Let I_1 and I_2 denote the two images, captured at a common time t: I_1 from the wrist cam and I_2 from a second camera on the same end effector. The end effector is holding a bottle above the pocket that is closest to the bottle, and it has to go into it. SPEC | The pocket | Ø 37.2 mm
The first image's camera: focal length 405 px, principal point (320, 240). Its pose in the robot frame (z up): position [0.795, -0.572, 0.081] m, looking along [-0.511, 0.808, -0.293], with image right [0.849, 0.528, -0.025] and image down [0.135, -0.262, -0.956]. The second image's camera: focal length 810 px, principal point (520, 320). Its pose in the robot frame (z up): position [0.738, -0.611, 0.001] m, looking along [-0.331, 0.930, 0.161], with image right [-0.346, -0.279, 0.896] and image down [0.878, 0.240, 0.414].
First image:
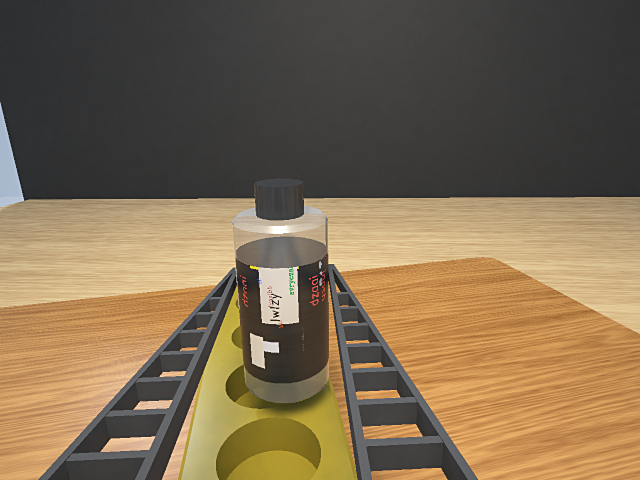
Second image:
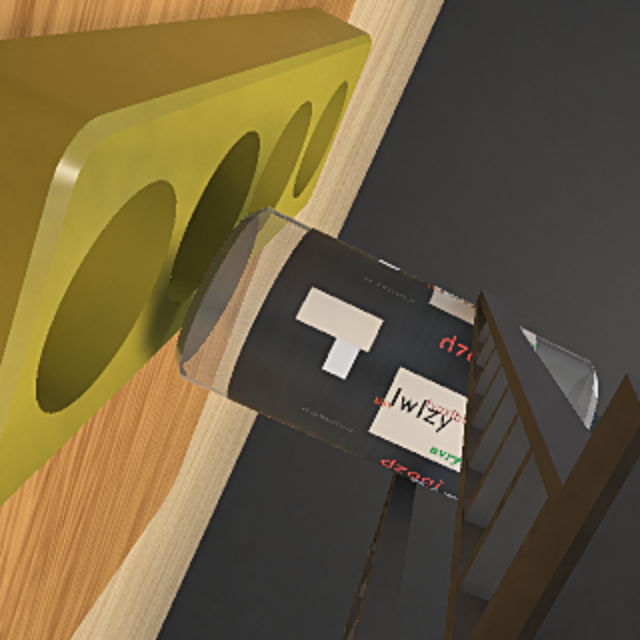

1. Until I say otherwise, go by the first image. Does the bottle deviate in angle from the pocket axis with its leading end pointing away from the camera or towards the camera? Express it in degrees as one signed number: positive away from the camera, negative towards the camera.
1

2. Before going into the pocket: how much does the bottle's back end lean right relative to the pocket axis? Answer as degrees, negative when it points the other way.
1

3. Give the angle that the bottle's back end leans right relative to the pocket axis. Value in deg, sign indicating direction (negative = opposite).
1

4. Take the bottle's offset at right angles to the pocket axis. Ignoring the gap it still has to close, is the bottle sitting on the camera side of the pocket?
Yes

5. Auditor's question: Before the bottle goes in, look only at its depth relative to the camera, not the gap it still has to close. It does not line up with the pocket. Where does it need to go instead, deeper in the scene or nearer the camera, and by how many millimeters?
Deeper in the scene, 9.0 mm

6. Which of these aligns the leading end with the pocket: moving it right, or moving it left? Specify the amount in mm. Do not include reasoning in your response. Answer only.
9.1 mm left

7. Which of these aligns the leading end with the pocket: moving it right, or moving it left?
left

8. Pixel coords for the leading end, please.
(287, 377)

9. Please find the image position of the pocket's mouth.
(266, 380)

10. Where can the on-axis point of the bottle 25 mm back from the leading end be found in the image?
(285, 326)

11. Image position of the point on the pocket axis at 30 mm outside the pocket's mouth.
(262, 321)

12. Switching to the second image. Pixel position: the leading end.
(219, 288)

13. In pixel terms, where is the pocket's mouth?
(216, 218)

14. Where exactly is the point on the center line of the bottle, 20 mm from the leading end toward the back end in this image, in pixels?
(316, 333)

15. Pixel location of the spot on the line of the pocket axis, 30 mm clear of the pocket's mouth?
(359, 283)

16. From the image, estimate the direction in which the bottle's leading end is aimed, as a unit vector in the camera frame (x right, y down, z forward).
[-0.89, -0.43, -0.15]

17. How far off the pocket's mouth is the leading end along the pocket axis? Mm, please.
6.8 mm

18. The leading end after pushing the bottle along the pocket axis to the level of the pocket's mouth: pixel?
(184, 273)

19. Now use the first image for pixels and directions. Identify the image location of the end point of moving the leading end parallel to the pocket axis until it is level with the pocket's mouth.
(288, 391)

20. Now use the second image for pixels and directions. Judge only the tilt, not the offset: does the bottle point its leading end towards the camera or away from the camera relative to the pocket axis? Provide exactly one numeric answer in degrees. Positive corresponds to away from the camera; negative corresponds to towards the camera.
1
